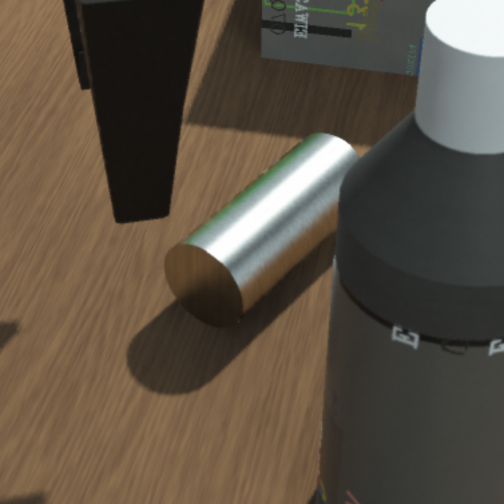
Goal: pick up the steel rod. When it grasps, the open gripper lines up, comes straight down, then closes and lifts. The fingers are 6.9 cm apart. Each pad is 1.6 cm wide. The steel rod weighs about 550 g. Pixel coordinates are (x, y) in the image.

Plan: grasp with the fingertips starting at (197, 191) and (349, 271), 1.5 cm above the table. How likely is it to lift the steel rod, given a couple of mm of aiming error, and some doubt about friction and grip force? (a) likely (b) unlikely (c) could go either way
a
